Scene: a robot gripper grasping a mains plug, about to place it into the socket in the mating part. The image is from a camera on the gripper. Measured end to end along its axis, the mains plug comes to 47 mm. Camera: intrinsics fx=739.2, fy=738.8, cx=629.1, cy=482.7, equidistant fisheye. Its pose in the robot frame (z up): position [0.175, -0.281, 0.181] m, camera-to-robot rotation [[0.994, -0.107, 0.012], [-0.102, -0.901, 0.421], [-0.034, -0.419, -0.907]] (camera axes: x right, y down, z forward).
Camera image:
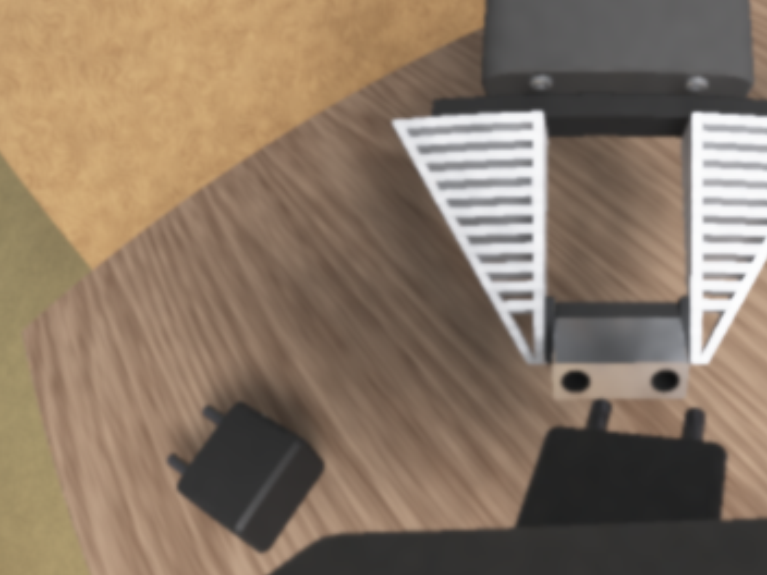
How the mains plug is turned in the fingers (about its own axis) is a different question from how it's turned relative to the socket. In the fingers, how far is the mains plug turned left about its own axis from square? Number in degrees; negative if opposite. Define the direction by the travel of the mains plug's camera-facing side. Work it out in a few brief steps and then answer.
Across its leading end, its midline runs from [592, 403] to [706, 414]
Square in the fingers, that would run from [592, 403] to [706, 414]
So it's rolled about 0°
Final answer: 0
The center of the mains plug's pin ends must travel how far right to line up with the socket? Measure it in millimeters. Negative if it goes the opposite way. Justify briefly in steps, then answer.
Leading end at [648, 408], socket at [620, 381]
Gap along the axis ≈ 9.7 mm
Pushed straight in, it lands at [645, 379]
Its miss has a component of 25.1 px right
Scale that way ≈ 4.73 px/mm
Offset = 25.1 / 4.73 = 5.3 mm
Final answer: -5.3
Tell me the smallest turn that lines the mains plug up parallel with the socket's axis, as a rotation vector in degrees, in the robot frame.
[0, 4, 11]
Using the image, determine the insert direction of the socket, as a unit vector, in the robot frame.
[0.04, 0.95, -0.32]
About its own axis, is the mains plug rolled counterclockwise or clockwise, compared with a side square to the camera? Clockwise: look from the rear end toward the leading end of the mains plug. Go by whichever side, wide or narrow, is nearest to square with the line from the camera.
Counterclockwise
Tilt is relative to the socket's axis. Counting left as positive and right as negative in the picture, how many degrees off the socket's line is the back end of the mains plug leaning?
12°
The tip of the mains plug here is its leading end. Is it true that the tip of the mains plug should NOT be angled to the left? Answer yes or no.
no
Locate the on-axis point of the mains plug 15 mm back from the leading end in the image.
[637, 461]
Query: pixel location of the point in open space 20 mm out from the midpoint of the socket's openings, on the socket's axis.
[624, 446]
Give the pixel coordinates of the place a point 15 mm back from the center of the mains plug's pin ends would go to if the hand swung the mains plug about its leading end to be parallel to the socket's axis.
[654, 461]
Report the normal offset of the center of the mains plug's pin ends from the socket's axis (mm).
5.3 mm
